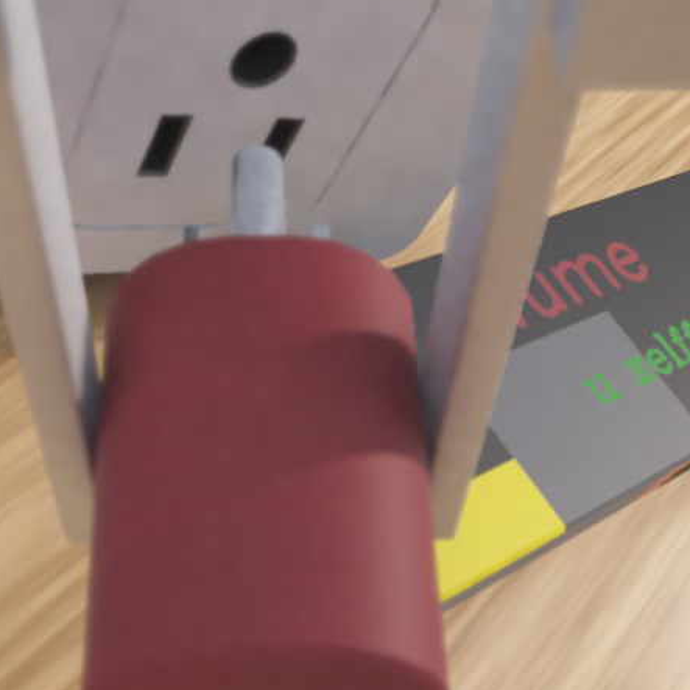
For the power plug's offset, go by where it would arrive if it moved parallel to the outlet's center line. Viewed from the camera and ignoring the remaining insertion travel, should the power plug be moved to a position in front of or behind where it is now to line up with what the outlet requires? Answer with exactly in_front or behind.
in_front
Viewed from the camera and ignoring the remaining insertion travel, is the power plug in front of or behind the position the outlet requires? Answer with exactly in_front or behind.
behind
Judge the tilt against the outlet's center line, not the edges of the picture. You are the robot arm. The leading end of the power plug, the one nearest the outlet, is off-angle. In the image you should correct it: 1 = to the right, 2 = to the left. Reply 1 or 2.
2
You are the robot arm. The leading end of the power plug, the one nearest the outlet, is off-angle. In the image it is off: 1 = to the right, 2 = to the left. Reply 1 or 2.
1
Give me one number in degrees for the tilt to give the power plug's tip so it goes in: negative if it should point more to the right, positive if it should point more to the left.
+16°
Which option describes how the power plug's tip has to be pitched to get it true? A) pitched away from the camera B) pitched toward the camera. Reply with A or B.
B
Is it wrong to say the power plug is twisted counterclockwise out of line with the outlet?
No
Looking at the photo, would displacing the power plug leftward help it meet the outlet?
No
